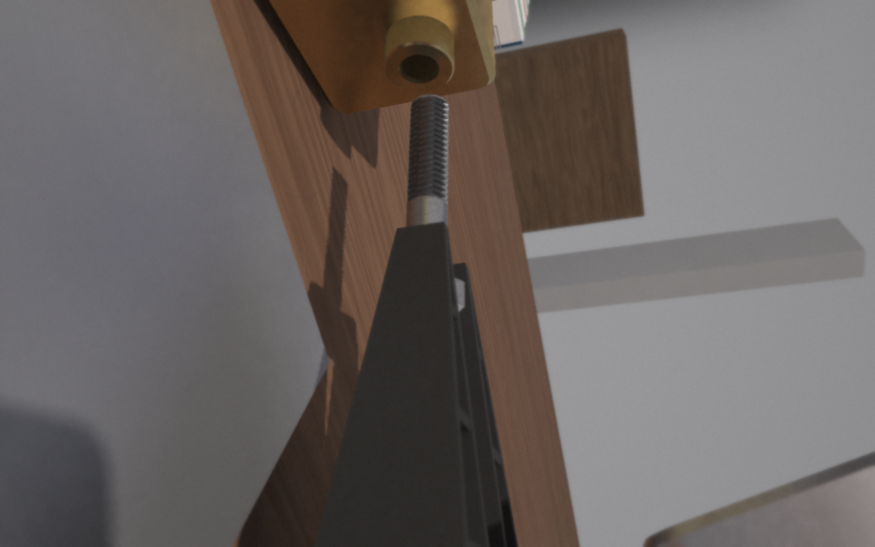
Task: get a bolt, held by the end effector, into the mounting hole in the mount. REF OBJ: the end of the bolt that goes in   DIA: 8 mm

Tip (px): (429, 106)
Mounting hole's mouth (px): (419, 69)
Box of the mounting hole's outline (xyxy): [399, 54, 439, 83]
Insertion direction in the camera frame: [0.00, -0.89, 0.46]
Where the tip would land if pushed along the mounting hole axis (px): (430, 76)
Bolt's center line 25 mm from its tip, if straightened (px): (429, 210)
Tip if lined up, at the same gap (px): (418, 98)

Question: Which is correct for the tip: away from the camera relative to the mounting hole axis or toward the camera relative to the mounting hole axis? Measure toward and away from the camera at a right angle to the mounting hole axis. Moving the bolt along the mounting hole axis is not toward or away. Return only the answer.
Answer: Away

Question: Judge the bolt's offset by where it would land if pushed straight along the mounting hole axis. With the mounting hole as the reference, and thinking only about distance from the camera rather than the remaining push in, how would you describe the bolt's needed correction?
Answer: Closer to the camera

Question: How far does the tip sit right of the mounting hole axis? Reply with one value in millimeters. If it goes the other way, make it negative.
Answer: 2.3

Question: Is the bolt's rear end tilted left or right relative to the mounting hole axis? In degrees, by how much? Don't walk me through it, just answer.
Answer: Left, 1 degree

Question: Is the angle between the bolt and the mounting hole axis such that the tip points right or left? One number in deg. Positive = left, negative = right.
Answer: -1

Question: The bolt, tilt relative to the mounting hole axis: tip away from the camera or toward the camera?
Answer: Toward

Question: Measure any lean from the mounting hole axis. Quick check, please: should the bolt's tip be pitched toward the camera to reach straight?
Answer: No
